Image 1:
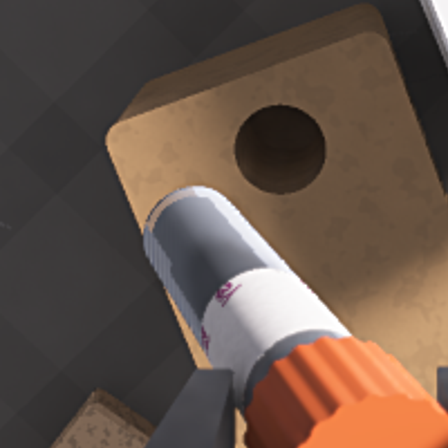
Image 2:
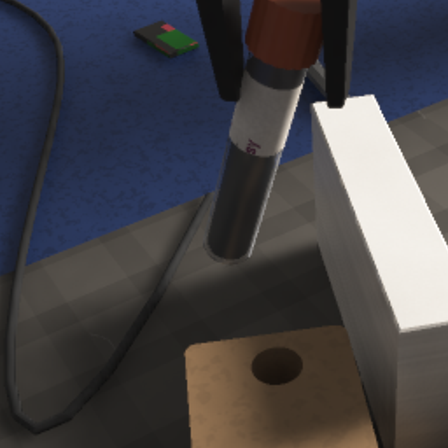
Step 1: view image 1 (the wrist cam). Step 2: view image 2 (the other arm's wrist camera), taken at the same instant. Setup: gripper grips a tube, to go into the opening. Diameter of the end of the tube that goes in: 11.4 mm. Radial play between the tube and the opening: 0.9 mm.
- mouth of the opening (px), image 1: (280, 149)
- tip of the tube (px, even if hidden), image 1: (190, 232)
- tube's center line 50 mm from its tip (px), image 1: (316, 402)
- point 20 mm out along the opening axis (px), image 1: (274, 184)
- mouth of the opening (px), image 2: (277, 365)
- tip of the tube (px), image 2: (226, 248)
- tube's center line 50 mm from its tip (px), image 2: (277, 64)
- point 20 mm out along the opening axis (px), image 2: (271, 308)
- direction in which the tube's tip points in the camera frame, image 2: [-0.25, 0.66, 0.71]
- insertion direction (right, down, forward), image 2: [0.05, 0.74, 0.67]
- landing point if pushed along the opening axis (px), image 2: (242, 364)
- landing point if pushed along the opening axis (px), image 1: (217, 156)
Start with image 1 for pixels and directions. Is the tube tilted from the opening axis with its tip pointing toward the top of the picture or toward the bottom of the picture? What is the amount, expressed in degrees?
up, 1°
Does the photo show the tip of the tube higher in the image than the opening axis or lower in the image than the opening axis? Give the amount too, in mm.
lower, 1.0 mm
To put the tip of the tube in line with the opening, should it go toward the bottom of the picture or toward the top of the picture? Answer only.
up
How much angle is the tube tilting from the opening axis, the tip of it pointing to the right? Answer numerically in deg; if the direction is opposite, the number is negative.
-18
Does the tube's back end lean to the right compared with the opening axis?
yes
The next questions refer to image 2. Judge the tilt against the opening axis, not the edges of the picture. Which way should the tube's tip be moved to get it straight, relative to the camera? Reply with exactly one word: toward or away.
toward
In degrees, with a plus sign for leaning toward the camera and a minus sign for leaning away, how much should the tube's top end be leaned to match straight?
-7°
